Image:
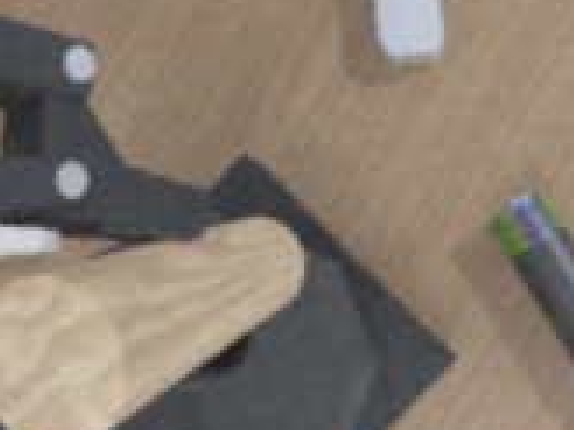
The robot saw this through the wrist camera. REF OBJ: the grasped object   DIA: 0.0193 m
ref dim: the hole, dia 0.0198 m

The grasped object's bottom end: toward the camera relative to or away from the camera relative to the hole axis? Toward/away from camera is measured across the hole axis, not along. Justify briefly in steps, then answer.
Tip at (258, 265), hole at (206, 330)
Gap along the axis ≈ 16.6 mm
Pushed straight in, it lands at (277, 268)
Its miss has a component of 68.1 px toward the camera
Scale that way ≈ 4.29 px/mm
Offset = 68.1 / 4.29 = 15.9 mm
Answer: toward

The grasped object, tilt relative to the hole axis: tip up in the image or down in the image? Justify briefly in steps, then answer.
Tip at (258, 265)
50 mm back along its center line: (173, 304)
If it were straight, that would be at (175, 248)
The difference has a component of 55.5 px down in the image
At about 6.72 px/mm, that's 55.5 / 6.72 = 8.3 mm
Its rear end leans asin(8.3 / 50) = 10° that way, so its tip points up in the image
Answer: up

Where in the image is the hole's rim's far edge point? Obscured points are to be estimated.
(166, 328)

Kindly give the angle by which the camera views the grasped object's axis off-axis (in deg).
17°

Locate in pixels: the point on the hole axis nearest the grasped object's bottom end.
(182, 332)

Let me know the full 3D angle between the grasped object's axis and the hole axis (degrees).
9°
